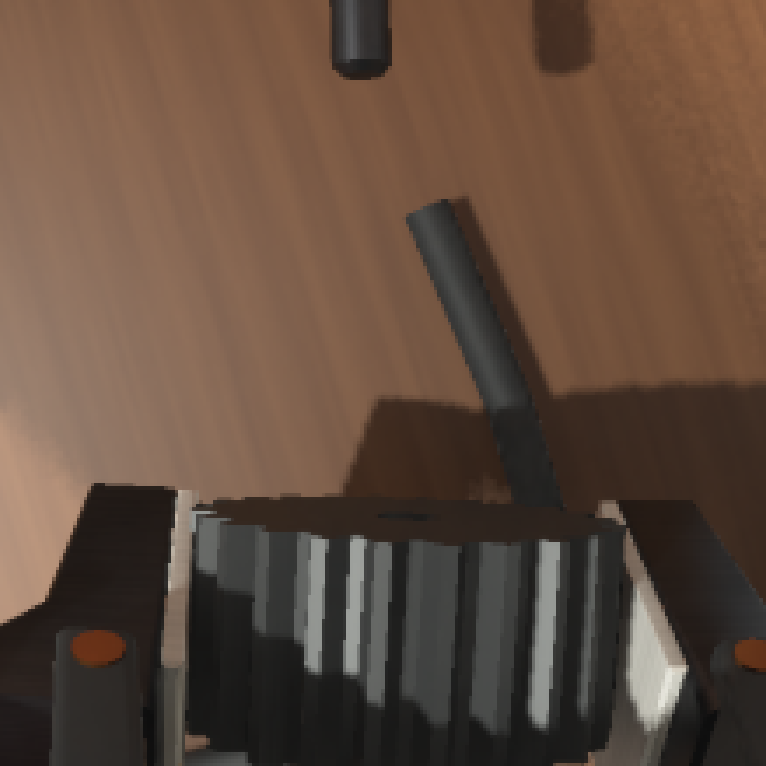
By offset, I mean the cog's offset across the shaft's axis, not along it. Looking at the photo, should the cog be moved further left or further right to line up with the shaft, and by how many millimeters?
Further left, 3.6 mm

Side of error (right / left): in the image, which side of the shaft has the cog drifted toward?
Right

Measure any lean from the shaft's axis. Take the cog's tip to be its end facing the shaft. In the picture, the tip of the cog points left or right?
right

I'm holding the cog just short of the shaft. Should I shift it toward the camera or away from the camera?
I should shift it away from the camera.

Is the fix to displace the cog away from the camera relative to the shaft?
Yes

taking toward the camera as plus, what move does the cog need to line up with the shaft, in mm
-5.7 mm
